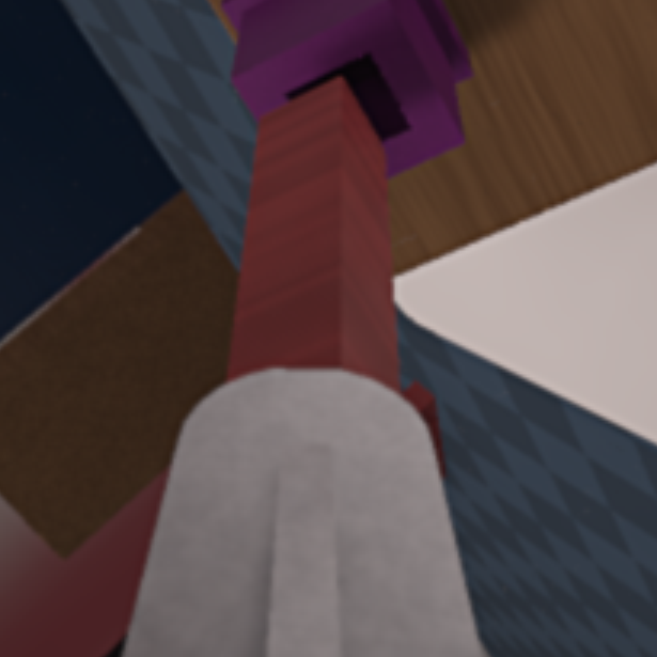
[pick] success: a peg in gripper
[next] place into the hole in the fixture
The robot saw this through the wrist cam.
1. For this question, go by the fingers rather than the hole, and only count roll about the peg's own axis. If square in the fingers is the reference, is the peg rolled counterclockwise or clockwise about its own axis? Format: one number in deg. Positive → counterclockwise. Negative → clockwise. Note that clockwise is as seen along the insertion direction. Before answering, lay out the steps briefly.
Across its tip, its midline runs from [282, 153] to [363, 113]
Square in the fingers, that would run from [276, 132] to [369, 135]
So it's rolled about 30° counterclockwise
So: 30

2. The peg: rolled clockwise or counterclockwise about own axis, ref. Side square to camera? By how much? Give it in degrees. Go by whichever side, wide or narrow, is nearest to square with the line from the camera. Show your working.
Across its tip, its midline runs from [282, 153] to [363, 113]
Square to the camera, that would run from [276, 132] to [369, 135]
So it's rolled about 30° counterclockwise
So: 30° counterclockwise
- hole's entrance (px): [349, 111]
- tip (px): [322, 133]
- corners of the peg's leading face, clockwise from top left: [259, 117], [341, 75], [385, 150], [305, 188]
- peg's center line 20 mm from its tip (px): [320, 230]
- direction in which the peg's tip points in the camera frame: [0.02, -0.57, 0.82]
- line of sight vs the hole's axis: 26°
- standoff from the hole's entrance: 5.5 mm
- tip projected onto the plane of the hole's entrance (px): [323, 111]
